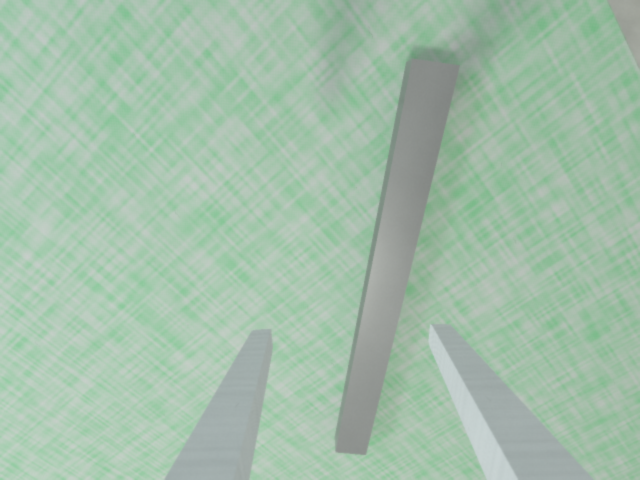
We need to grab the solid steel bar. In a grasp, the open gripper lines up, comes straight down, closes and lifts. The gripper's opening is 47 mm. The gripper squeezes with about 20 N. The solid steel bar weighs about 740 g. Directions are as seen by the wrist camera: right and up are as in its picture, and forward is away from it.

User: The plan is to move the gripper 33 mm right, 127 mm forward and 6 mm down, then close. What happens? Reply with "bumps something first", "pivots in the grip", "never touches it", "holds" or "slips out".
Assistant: holds

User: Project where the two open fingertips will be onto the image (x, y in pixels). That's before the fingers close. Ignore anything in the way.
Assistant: (347, 292) and (418, 290)

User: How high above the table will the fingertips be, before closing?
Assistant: 5 mm

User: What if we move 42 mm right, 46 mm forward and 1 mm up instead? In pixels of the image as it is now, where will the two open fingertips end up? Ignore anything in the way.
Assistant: (383, 304) and (492, 300)

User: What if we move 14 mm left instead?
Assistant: (224, 337) and (381, 333)

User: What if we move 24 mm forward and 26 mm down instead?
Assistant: (280, 388) and (409, 385)

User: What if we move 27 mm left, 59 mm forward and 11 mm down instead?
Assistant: (232, 325) and (332, 322)
